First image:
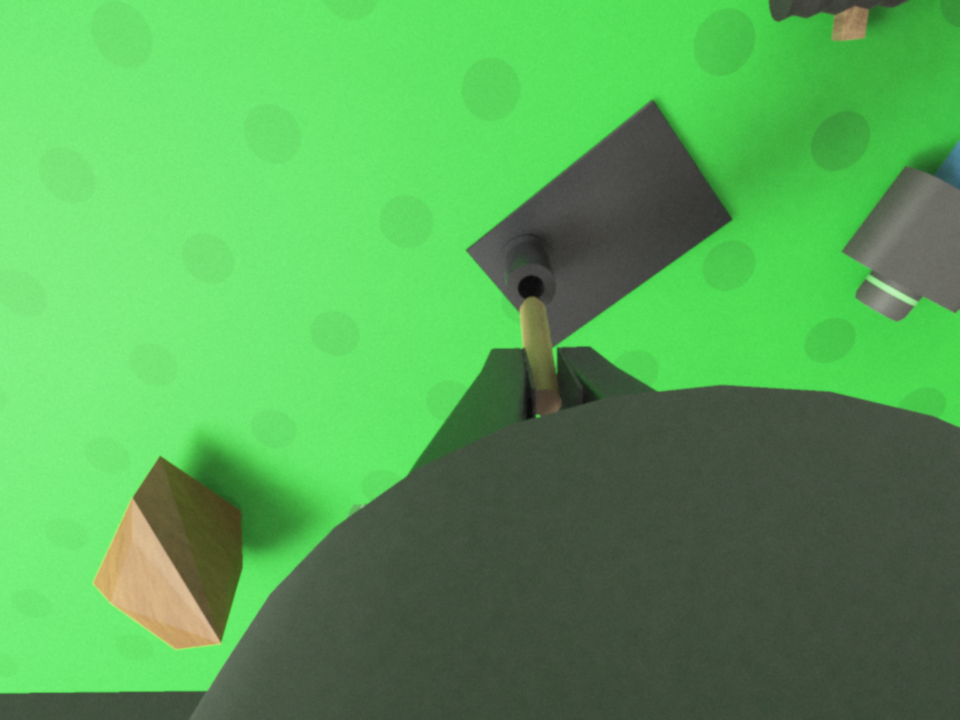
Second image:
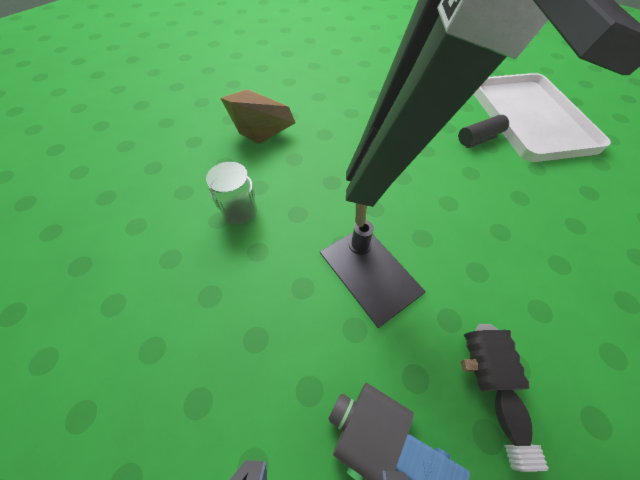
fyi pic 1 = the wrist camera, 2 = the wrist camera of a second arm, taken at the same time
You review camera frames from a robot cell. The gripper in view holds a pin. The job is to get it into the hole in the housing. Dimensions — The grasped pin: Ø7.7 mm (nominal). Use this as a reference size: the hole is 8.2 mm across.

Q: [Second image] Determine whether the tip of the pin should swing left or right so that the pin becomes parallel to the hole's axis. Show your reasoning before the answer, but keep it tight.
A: Tip at [360, 224]
20 mm back along its center line: [361, 208]
If it were straight, that would be at [363, 208]
The difference has a component of 2.4 px left
At about 1.46 px/mm, that's 2.4 / 1.46 = 1.6 mm
Its back end leans asin(1.6 / 20) = 5° that way, so its tip points right
So: Left
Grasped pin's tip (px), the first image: [531, 303]
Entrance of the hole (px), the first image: [531, 287]
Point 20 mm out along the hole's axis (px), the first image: [535, 313]
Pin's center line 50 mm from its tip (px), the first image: [544, 399]
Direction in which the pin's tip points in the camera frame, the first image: [0.01, -0.52, 0.85]
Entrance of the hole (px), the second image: [364, 227]
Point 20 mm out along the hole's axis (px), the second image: [367, 212]
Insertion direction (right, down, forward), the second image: [-0.01, 0.54, 0.84]
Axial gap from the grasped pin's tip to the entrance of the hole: 4.2 mm
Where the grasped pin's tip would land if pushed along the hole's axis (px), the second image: [359, 227]
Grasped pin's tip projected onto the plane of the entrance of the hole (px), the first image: [531, 298]
